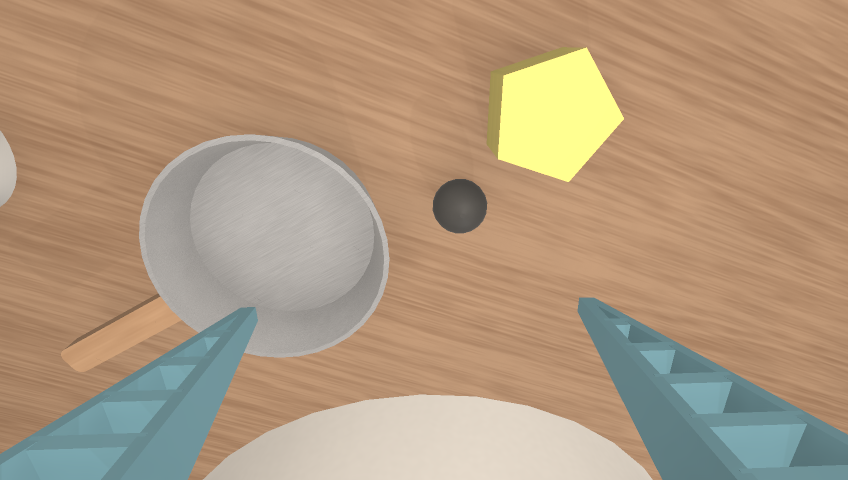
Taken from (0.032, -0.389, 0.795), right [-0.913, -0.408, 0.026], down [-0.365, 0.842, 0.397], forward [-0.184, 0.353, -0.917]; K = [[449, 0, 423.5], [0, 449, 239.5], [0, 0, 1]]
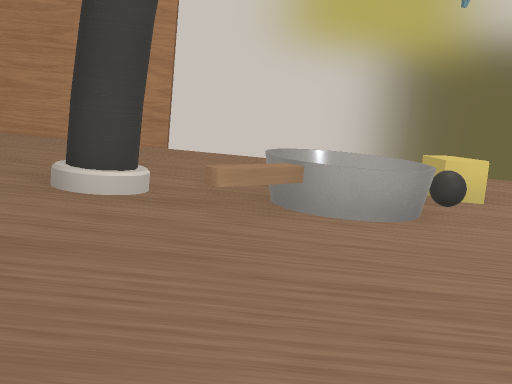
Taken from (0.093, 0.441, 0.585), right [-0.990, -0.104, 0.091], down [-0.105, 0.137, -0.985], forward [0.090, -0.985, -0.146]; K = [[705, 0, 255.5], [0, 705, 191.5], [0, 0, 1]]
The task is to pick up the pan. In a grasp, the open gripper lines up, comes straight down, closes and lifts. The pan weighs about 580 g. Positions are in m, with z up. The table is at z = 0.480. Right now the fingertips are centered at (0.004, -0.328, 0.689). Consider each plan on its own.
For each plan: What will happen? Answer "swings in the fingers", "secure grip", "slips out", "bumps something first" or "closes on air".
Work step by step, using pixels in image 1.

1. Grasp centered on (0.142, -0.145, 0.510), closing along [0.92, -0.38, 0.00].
Open fingertips: (85, 272) and (192, 347)
Their height above the table: 0.030 m
Way in: clear.
The fingers overlap it by 0.012 m from their tips.
Width at the pads: 0.025 m
Once gripped, the pads press on it about 15° from head-on.
Weight: about 580 g
Center of mass: (272, 243), 0.106 m horizontally from the middle of where it's gripped
That's more twist than the pads can resist.
Answer: swings in the fingers

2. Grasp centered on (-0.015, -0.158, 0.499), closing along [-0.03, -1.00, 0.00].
Open fingertips: (331, 395) and (373, 314)
Their height above the table: 0.019 m
Way in: clear.
Between the pads: nothing. They close 0.009 m to the side of it.
Answer: closes on air
